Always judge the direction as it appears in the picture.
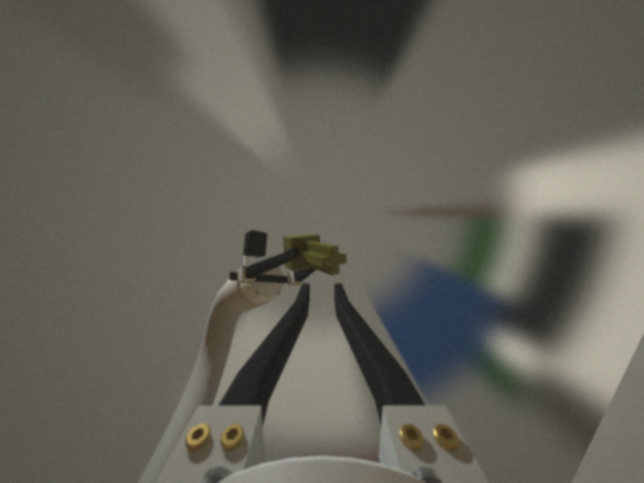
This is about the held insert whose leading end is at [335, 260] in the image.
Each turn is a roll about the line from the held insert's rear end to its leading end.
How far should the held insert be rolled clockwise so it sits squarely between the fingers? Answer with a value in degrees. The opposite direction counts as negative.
16.4
